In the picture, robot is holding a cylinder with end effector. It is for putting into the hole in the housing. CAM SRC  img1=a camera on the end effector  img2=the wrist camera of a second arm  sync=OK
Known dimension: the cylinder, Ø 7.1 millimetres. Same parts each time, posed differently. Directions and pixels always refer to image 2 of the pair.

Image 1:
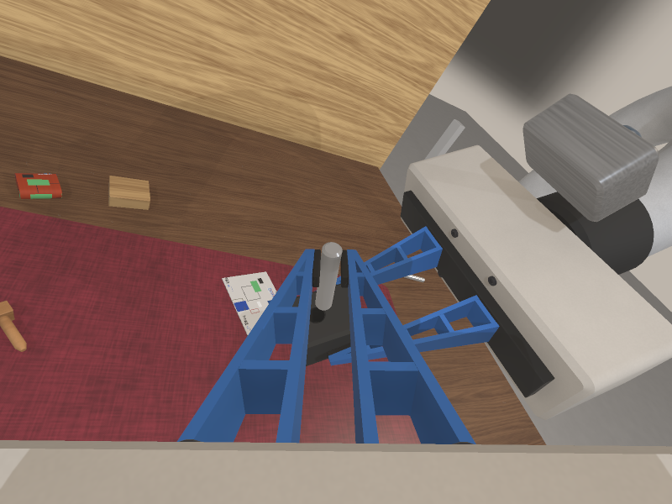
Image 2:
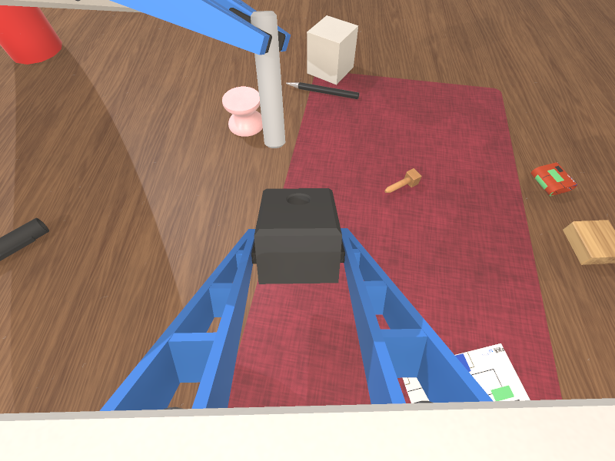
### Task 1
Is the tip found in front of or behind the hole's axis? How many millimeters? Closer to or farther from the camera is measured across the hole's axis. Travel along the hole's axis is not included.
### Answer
In front, 1 mm

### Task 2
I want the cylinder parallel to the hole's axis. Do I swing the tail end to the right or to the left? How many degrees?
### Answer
Right, 2.2°

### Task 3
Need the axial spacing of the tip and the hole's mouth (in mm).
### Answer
21 mm

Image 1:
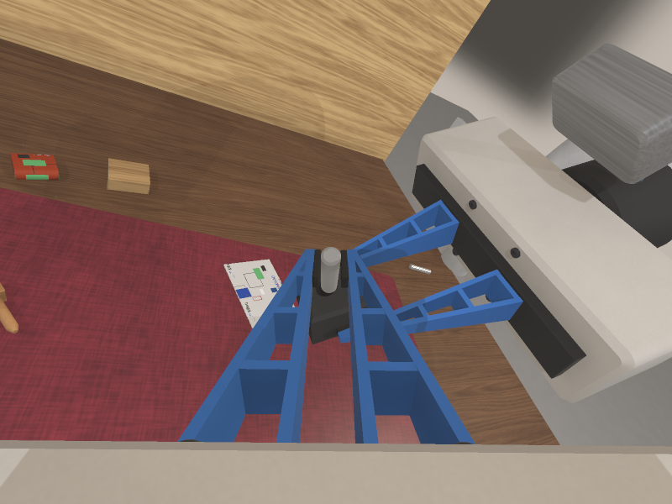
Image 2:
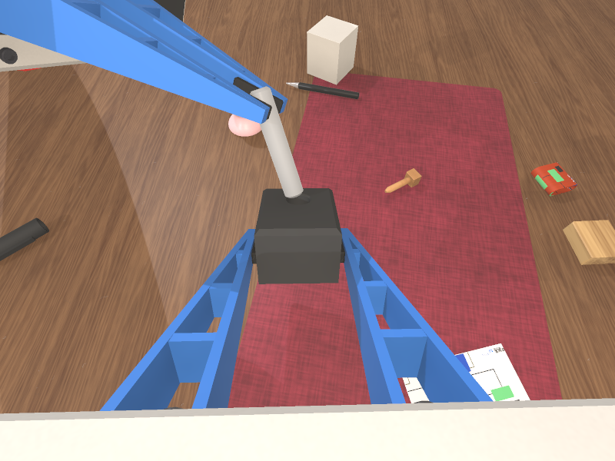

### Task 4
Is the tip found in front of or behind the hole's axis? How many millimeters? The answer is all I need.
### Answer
In front, 2 mm

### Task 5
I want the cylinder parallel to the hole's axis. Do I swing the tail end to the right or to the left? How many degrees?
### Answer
Right, 17.1°

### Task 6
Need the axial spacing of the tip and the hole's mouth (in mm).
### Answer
2 mm

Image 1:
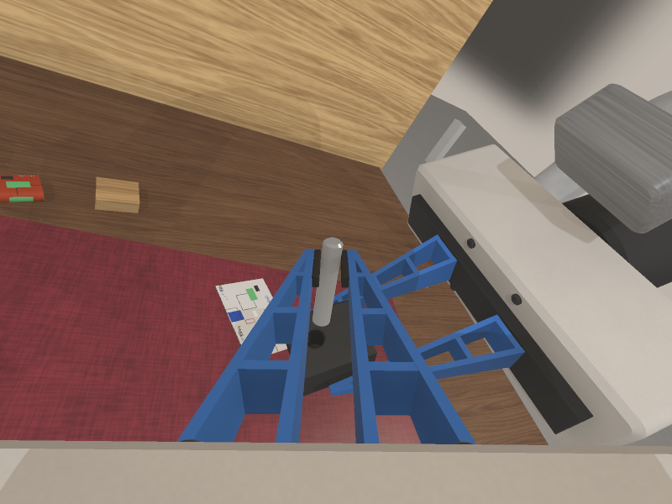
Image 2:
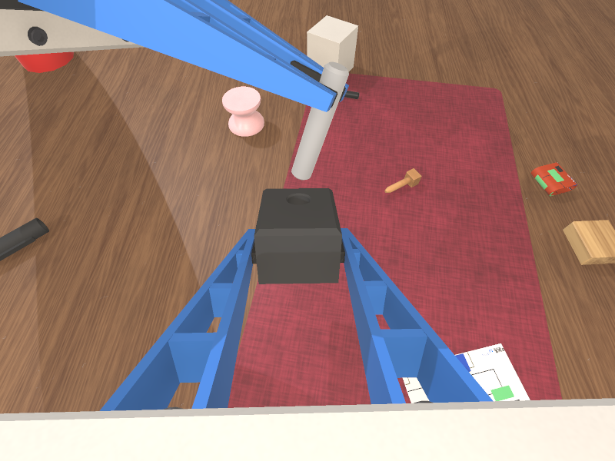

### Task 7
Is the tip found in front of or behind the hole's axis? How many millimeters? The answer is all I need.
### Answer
In front, 3 mm

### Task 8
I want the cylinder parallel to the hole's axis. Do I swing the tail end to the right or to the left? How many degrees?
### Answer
Left, 15.9°

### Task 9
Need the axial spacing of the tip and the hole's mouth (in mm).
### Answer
11 mm
